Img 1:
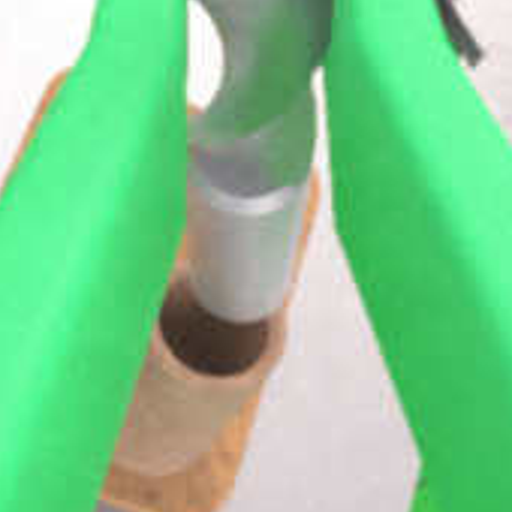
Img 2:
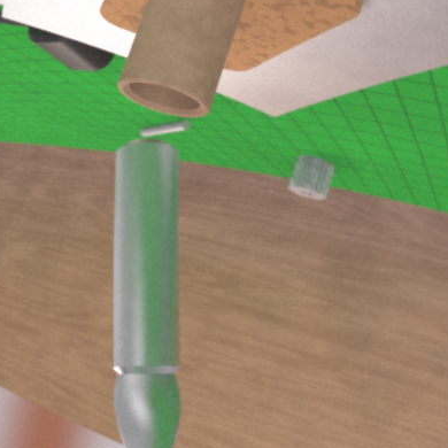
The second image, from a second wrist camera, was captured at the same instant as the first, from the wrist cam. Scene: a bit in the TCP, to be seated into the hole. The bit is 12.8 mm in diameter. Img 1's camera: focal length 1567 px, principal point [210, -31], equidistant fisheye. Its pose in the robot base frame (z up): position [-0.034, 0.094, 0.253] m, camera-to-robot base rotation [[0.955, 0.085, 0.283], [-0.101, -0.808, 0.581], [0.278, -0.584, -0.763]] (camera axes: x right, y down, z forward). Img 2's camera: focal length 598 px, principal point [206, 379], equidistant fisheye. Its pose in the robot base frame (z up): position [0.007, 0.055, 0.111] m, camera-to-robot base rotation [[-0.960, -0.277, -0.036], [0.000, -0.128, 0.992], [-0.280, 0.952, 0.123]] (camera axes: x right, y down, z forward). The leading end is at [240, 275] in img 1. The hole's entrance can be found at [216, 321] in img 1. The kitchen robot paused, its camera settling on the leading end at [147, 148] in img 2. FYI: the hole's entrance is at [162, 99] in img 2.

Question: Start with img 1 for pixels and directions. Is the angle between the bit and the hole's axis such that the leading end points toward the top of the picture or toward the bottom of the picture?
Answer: Up
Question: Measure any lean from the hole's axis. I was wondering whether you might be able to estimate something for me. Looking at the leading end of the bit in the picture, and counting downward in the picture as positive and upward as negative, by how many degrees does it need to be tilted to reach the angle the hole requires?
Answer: +10.7°
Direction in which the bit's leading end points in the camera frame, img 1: [0.00, 0.45, 0.89]
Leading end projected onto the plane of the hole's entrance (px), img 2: [162, 101]
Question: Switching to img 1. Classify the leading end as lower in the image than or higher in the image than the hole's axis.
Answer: Higher
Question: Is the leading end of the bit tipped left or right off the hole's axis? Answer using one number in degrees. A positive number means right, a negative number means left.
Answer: 15.8
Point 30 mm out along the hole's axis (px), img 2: [120, 237]
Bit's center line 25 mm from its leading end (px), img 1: [245, 214]
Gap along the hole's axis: 10.7 mm
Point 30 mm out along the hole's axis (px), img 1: [289, 216]
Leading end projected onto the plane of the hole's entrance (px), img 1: [216, 309]
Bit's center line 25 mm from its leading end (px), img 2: [146, 266]
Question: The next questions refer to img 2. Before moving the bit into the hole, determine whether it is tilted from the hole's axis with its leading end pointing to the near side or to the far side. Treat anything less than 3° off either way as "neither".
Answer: Far side
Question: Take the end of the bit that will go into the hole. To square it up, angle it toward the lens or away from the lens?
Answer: Toward the lens
